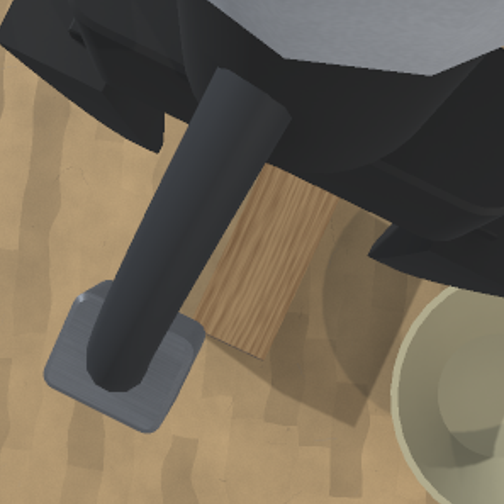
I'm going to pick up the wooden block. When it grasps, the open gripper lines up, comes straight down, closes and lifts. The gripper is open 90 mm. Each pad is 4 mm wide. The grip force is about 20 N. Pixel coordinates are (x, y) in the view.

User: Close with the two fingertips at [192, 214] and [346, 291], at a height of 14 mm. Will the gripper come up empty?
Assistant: No.
